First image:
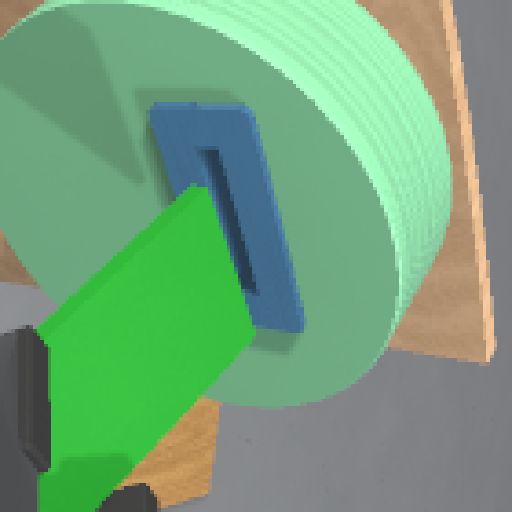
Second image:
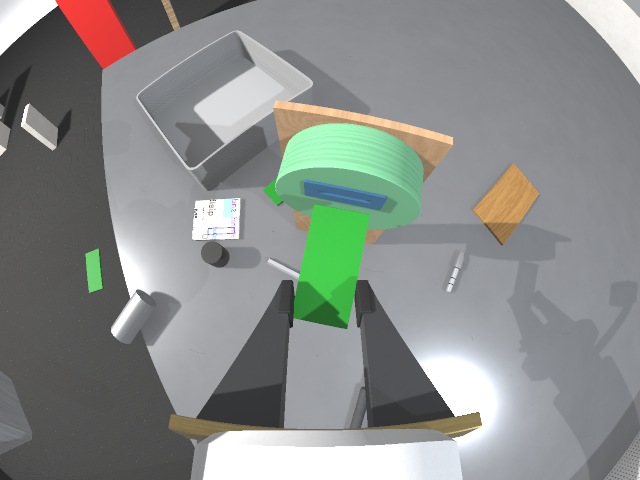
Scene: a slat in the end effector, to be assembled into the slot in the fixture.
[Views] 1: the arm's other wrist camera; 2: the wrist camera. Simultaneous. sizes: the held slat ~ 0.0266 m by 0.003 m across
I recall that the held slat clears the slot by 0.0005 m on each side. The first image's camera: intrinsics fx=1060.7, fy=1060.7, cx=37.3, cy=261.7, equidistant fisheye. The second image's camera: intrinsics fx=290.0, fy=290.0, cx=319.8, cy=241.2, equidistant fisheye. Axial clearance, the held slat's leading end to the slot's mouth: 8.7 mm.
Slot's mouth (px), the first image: (228, 224)
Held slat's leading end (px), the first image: (226, 262)
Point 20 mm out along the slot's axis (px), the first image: (162, 307)
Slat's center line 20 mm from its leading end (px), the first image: (141, 348)
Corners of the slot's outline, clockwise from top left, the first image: (195, 147), (218, 148), (259, 296), (237, 293)
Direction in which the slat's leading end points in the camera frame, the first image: [0.66, -0.58, 0.48]
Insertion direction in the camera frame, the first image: [0.58, -0.60, 0.56]
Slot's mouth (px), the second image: (344, 196)
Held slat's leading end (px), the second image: (341, 209)
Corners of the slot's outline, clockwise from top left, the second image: (317, 189), (371, 200), (370, 203), (317, 193)
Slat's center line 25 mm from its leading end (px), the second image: (331, 261)
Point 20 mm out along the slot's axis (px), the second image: (336, 234)
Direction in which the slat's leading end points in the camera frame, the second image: [0.20, -0.97, 0.12]
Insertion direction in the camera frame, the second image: [0.20, -0.95, 0.24]
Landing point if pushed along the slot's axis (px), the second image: (344, 193)
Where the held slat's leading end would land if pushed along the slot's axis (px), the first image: (253, 227)

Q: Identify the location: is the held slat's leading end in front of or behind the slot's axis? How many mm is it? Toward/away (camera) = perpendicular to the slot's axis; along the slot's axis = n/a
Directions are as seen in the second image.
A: 4 mm in front

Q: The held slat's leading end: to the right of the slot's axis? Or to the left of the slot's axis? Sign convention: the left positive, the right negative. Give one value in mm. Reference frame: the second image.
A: 0

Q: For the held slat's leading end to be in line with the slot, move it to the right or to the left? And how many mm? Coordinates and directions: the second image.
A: 0 mm

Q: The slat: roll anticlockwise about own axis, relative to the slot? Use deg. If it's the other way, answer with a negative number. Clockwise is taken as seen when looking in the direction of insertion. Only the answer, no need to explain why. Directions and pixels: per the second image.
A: 3

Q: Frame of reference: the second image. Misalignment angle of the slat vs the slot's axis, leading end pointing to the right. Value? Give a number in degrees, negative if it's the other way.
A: 0

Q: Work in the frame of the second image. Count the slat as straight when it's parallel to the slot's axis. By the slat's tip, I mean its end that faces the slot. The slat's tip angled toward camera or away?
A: toward

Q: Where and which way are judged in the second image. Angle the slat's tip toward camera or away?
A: away

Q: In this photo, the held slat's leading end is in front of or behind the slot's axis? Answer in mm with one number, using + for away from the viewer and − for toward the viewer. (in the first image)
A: -3

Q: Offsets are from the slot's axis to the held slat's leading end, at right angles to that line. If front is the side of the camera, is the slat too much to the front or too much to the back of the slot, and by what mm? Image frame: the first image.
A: Too much to the front, 3 mm.
